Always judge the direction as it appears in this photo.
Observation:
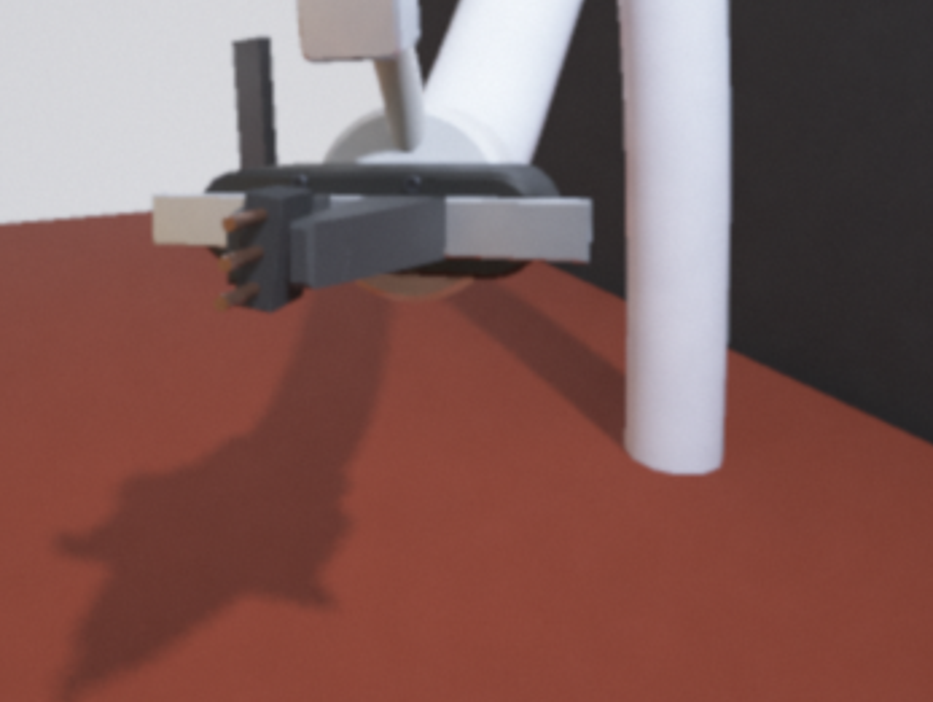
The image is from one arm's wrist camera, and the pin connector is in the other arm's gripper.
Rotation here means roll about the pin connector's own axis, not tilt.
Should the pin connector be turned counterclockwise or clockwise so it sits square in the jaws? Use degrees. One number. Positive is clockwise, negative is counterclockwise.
-7
